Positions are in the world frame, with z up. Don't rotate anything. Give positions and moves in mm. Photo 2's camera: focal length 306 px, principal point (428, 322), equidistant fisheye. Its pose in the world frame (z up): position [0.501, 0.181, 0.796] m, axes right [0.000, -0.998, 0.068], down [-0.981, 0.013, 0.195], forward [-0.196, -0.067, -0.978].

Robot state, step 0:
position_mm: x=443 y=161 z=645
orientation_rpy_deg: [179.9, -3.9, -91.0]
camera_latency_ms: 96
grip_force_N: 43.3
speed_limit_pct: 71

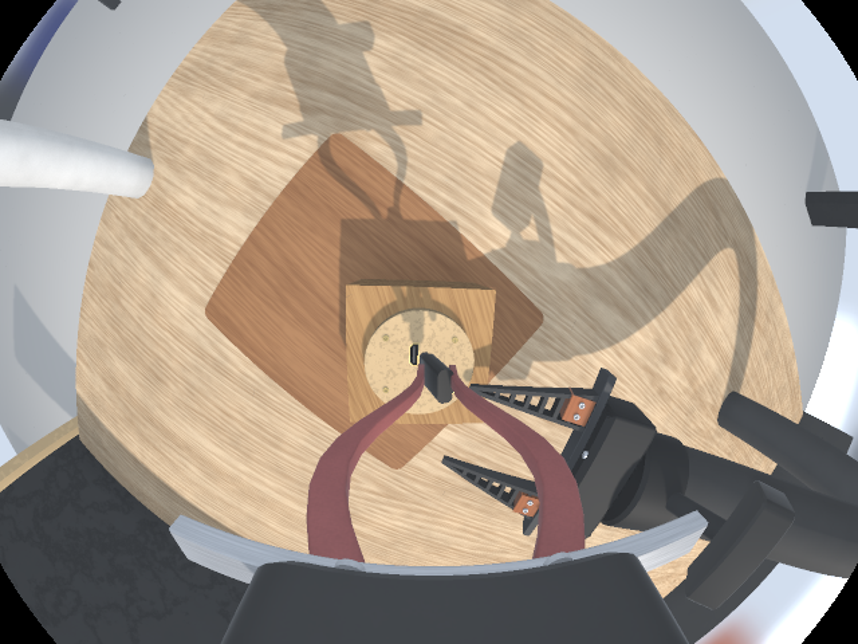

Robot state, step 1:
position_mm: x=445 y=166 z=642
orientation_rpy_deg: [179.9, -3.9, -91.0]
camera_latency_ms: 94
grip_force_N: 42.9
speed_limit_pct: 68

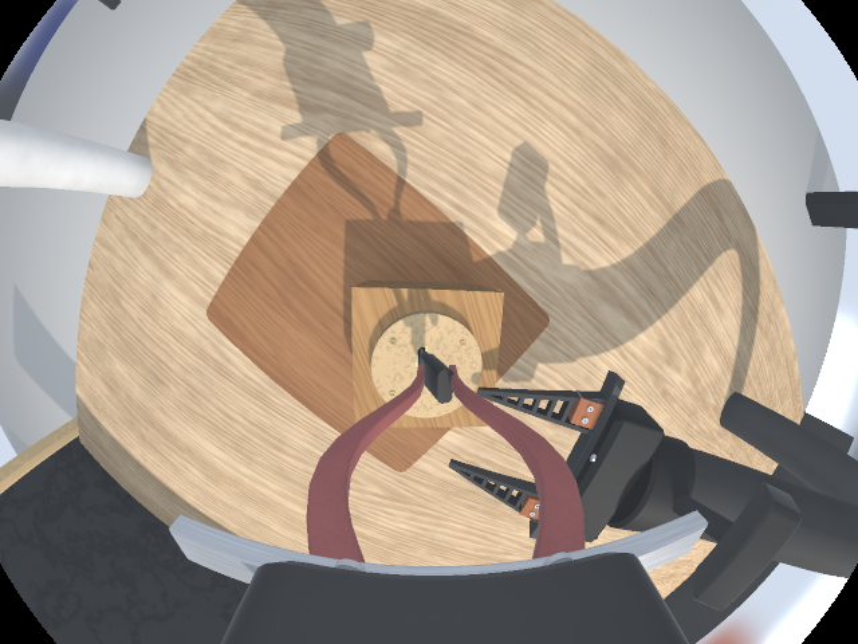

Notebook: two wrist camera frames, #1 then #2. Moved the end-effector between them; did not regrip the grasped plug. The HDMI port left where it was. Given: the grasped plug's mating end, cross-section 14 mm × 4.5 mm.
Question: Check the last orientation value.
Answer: [179.9, -3.9, -91.0]

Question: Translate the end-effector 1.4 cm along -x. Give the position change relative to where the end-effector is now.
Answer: x=-14 y=0 z=0
